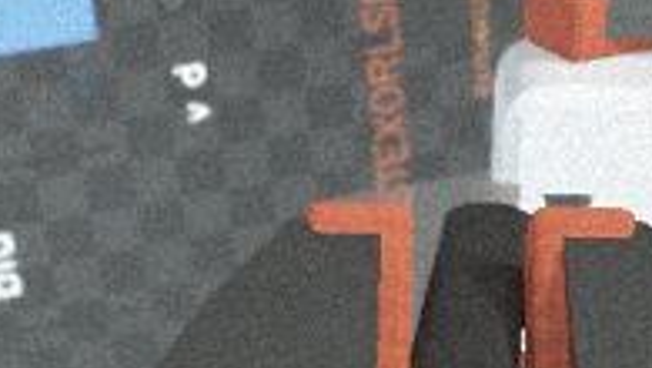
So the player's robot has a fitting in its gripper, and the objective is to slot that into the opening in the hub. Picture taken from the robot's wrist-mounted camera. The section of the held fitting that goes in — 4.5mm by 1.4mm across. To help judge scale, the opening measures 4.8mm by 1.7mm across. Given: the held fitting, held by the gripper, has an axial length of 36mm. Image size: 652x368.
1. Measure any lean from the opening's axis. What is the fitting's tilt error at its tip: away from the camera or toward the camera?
The tip is off by 2° away from the camera.
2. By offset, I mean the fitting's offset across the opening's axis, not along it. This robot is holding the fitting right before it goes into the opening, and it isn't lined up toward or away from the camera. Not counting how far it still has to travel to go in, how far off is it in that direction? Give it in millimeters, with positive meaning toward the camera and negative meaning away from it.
+8 mm
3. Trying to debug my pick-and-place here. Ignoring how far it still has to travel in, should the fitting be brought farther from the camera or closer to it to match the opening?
Farther
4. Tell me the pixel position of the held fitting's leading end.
[496, 189]
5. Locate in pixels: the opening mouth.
[567, 203]
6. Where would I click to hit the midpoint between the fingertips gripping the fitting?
[468, 240]
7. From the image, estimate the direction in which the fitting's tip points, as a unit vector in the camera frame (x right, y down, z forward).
[0.14, -0.44, 0.89]
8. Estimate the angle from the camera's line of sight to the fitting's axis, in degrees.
23
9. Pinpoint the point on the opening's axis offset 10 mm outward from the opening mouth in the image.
[576, 249]
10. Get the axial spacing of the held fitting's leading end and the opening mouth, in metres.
0.012
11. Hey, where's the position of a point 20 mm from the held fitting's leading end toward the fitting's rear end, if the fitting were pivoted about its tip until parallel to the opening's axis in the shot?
[508, 294]
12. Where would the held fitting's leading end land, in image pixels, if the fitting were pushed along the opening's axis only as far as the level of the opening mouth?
[491, 137]
